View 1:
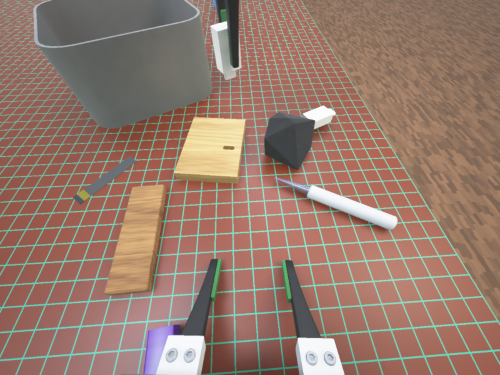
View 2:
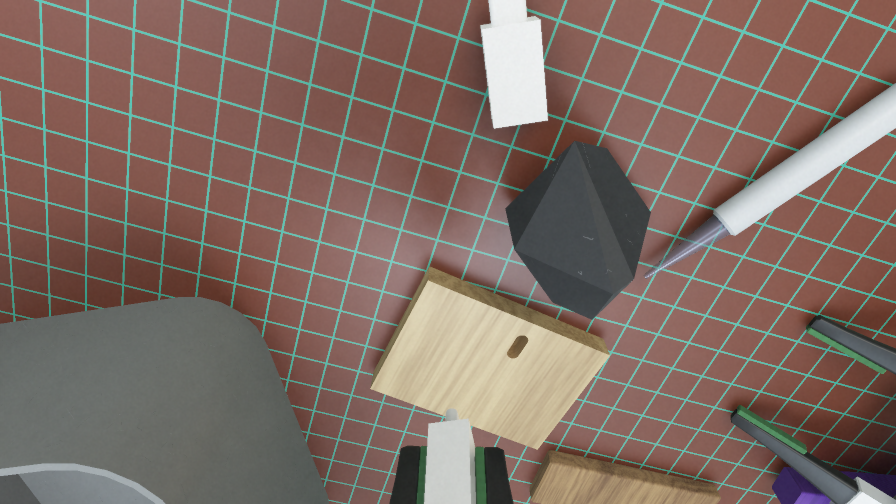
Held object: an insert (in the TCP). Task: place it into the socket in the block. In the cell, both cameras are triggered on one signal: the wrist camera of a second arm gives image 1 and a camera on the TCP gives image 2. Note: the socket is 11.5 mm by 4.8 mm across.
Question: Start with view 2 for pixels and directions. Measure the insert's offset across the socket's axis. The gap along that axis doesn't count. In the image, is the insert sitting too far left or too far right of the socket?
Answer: Left
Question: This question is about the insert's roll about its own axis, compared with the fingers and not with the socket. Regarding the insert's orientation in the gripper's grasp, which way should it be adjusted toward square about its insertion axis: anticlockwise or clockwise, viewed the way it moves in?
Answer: Clockwise
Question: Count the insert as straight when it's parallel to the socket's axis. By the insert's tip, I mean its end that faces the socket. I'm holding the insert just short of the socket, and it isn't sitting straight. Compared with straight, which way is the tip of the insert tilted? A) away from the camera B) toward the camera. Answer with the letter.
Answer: B
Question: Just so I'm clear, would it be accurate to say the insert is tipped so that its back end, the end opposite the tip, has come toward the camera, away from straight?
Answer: No
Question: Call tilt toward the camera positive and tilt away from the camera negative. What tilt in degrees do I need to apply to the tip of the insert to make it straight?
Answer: -2°
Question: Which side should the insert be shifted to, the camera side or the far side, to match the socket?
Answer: The far side, 16 mm.
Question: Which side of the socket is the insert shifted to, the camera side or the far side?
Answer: The camera side, 16 mm.
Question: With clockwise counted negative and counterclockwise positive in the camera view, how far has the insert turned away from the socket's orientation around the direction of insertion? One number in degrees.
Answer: +36°
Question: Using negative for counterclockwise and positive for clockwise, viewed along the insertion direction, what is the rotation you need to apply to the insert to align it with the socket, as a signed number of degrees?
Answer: +36°
